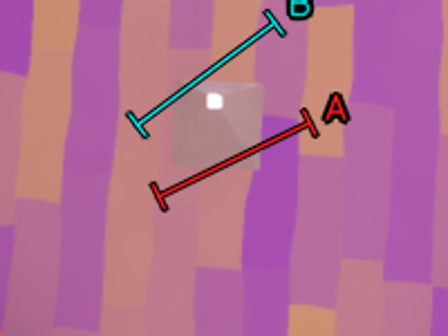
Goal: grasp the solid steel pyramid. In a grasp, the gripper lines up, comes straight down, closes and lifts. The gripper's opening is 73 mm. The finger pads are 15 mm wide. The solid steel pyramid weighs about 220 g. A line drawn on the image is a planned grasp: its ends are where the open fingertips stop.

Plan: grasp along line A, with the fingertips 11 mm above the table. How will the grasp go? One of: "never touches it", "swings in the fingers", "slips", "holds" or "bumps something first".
slips
